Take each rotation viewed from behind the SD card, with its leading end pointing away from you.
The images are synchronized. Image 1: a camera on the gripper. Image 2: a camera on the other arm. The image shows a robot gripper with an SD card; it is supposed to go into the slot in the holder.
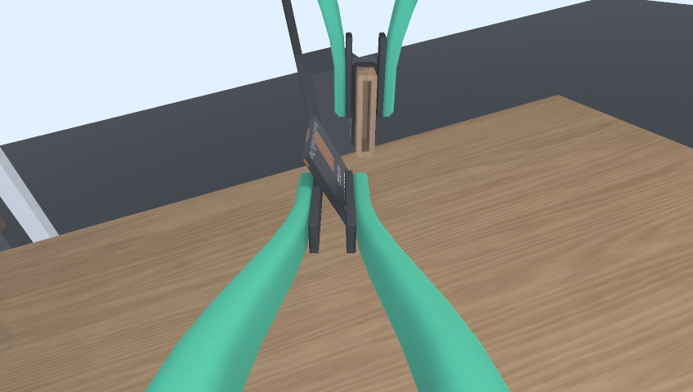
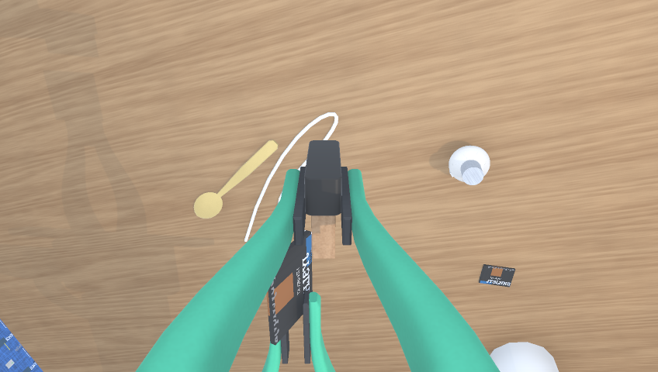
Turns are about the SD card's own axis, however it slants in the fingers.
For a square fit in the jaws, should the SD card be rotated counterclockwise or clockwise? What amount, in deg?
29° clockwise
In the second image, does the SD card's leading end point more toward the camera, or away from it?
toward
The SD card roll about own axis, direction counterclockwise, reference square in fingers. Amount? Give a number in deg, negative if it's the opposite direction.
+29
